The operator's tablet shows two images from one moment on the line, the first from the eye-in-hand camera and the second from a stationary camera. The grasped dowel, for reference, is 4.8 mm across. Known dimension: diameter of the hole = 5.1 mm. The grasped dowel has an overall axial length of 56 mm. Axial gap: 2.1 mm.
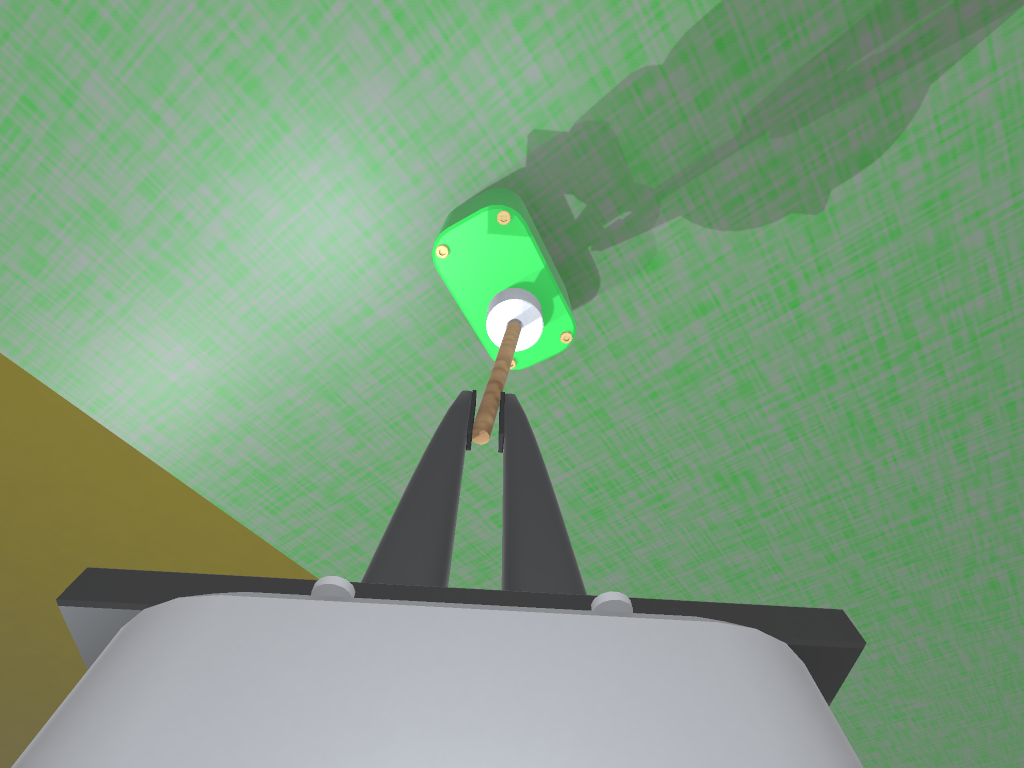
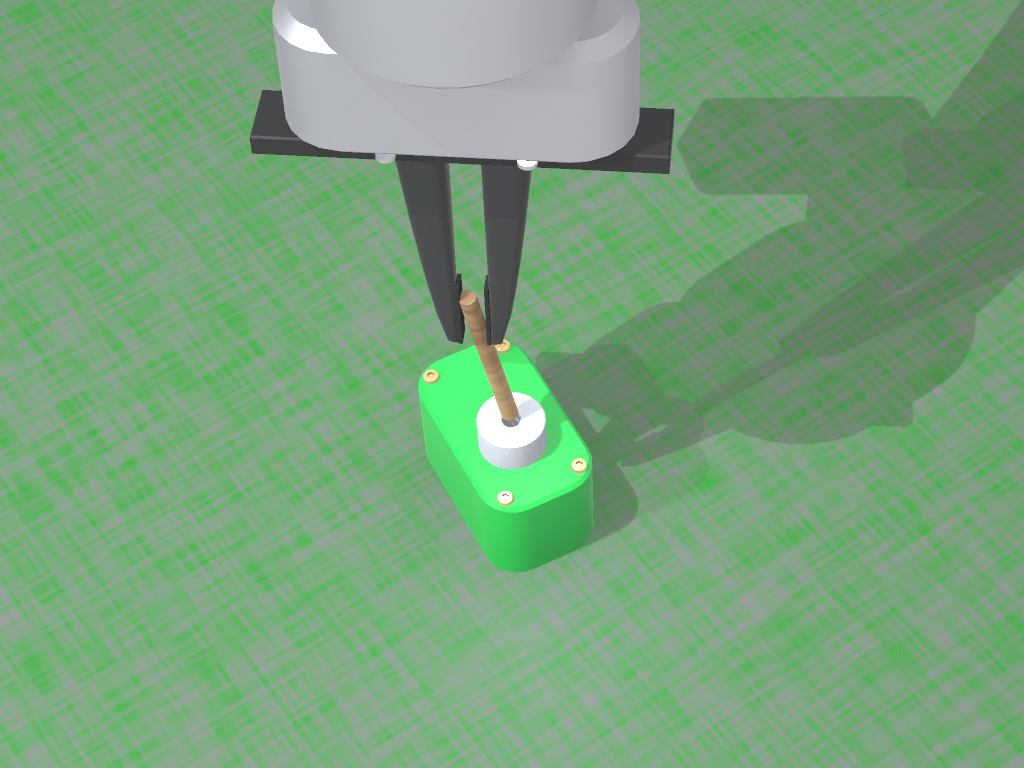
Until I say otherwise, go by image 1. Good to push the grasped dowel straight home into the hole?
No. Tilt the grasped dowel's back end 8.9° to the right and 3.0° nearer to the camera, pivoting on its leading end. Then slide it straight in.
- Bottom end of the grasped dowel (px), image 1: [514, 327]
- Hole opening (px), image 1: [514, 326]
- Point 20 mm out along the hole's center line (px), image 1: [515, 354]
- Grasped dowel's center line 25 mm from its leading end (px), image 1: [501, 367]
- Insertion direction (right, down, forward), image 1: [0.01, -0.52, 0.85]
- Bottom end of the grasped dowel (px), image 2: [509, 413]
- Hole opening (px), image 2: [511, 419]
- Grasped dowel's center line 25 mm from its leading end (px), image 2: [491, 363]
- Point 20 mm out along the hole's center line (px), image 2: [507, 375]
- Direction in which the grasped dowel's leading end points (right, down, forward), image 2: [0.20, 0.54, 0.82]
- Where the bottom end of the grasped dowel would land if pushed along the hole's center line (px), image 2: [510, 417]
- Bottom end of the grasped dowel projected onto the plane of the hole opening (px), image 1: [514, 325]
